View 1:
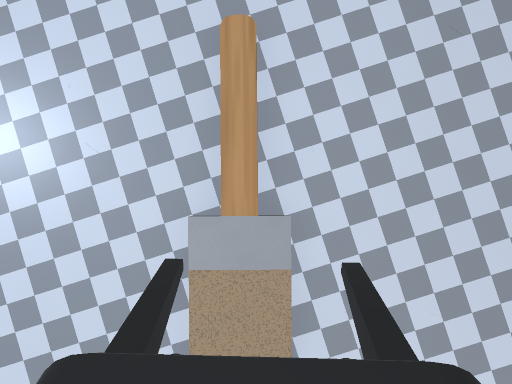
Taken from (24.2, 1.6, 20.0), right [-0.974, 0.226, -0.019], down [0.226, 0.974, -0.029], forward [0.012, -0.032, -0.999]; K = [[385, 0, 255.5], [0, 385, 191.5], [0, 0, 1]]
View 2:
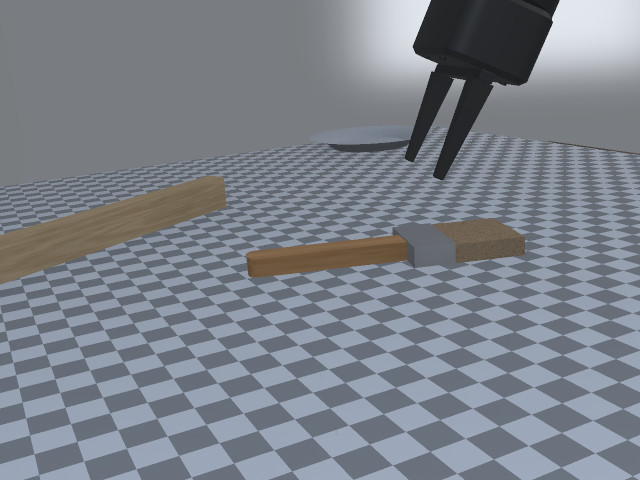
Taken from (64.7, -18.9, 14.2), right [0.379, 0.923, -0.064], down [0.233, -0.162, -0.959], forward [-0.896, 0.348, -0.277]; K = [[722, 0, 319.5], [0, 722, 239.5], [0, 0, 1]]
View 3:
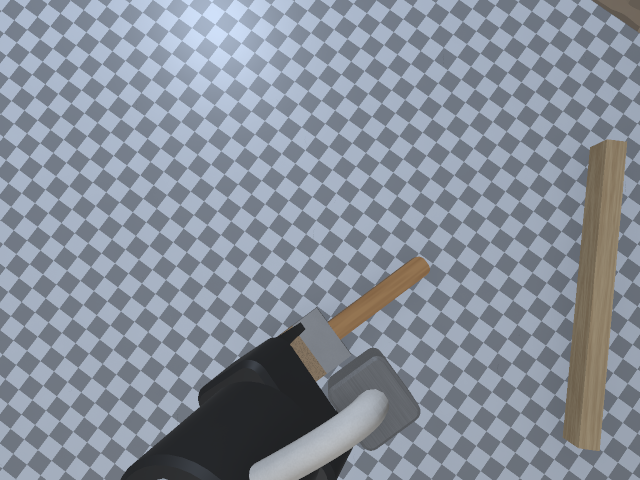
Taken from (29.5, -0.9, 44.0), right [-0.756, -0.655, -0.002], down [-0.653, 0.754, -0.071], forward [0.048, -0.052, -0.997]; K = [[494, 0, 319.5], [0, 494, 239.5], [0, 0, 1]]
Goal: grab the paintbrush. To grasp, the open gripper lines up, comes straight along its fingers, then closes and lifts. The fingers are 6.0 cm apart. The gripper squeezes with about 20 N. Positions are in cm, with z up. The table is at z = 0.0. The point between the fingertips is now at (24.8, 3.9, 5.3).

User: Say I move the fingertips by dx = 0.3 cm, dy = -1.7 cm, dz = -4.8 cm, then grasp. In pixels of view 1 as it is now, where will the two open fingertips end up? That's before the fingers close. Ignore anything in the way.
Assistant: (189, 217) and (308, 220)

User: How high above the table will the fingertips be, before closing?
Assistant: 0.6 cm

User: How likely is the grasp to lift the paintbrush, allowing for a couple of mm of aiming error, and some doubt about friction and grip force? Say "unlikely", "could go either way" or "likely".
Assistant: could go either way
